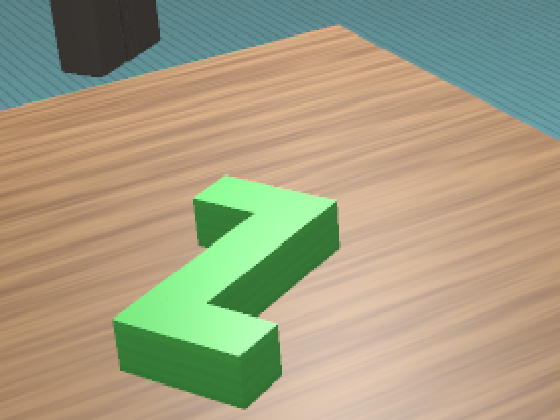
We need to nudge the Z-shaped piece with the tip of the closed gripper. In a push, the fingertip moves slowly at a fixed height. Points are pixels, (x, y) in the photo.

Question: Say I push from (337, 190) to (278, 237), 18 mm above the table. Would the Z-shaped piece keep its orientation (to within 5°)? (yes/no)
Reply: yes
